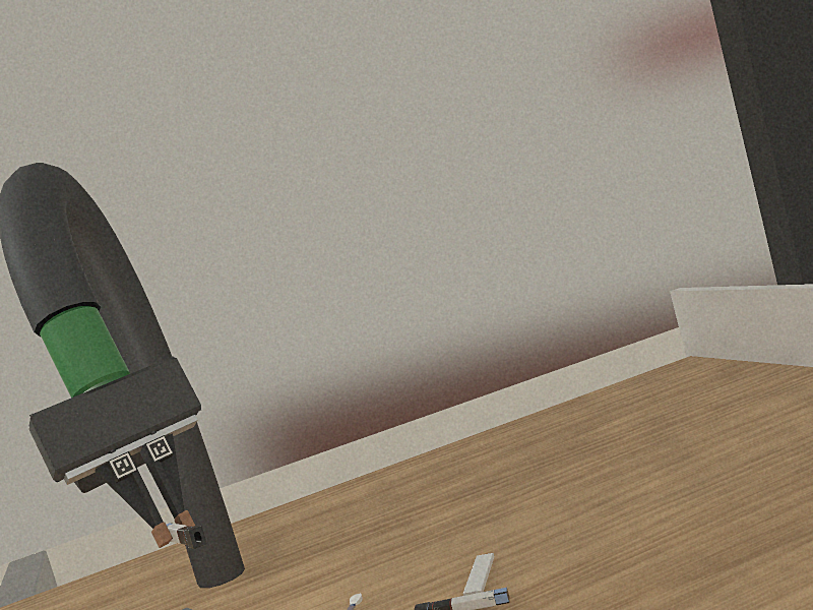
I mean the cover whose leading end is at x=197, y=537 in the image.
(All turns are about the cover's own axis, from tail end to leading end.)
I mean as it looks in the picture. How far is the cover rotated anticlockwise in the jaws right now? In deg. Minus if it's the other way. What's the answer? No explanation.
-7
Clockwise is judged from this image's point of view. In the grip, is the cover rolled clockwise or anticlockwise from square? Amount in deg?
clockwise, 7 deg
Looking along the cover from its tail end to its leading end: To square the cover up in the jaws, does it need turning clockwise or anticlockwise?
clockwise
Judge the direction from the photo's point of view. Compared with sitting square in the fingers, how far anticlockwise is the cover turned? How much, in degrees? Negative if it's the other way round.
-7
